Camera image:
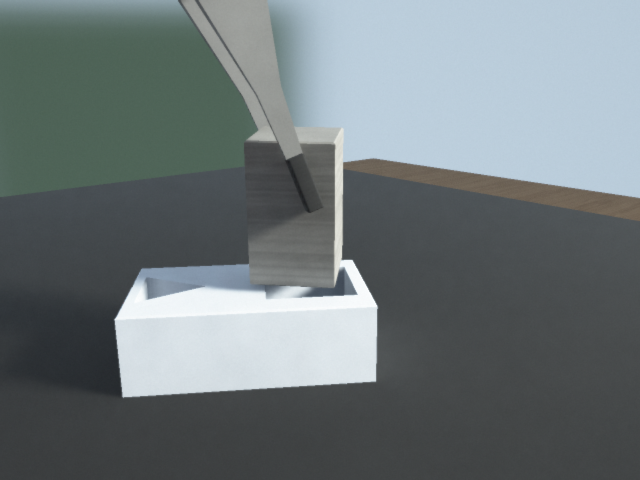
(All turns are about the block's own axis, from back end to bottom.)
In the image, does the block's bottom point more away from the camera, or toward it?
away
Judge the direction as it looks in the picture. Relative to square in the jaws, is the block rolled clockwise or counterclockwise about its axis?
clockwise
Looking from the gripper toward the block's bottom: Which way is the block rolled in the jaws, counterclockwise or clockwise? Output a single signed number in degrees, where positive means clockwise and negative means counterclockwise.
20
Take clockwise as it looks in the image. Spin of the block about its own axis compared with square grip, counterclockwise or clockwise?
clockwise
